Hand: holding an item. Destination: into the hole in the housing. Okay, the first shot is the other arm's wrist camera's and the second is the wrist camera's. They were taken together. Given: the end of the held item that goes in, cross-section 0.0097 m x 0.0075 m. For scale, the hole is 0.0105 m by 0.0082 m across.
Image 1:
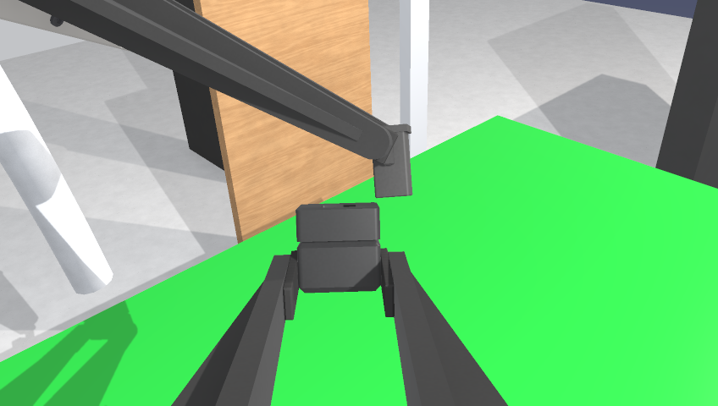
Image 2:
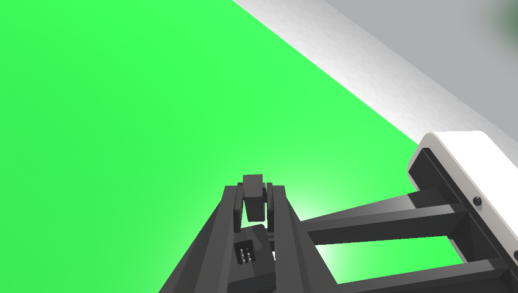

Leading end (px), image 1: (394, 196)
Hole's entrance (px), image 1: (338, 206)
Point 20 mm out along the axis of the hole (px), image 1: (336, 138)
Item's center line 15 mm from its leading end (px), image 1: (390, 144)
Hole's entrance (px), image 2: (245, 251)
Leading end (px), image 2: (256, 212)
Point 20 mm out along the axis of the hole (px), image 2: (243, 223)
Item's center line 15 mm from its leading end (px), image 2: (253, 192)
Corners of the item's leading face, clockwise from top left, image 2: (248, 203), (265, 202), (265, 221), (247, 222)
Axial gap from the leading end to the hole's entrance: 2.9 mm
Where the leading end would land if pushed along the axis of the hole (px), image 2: (256, 216)
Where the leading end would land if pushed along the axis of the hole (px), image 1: (394, 207)
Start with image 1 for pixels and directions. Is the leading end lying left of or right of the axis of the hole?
Right
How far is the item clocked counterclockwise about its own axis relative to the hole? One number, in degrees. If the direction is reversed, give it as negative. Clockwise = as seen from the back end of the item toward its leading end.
-14
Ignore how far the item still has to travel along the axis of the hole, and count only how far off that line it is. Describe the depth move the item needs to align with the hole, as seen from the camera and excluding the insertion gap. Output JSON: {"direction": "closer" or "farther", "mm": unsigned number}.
{"direction": "farther", "mm": 8.2}
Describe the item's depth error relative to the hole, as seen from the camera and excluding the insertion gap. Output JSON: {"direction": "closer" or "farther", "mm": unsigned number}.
{"direction": "closer", "mm": 8.2}
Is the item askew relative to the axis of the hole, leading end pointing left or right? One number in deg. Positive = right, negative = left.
3
